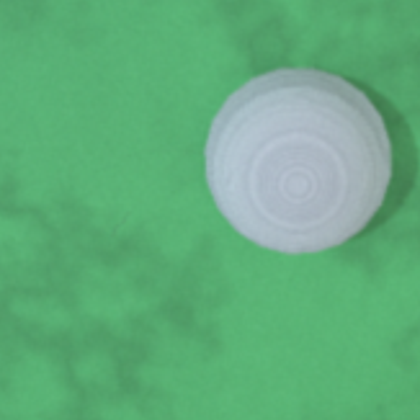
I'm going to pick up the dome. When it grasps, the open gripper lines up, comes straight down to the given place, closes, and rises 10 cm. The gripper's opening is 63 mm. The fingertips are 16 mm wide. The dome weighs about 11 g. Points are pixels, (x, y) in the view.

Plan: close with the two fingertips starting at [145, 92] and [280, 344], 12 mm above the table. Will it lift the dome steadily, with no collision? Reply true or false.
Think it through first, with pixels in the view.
Way in: clear.
The fingers overlap it by 4 mm from their tips.
They meet a corner or a slope.
That's too steep for friction to hold.
Answer: false
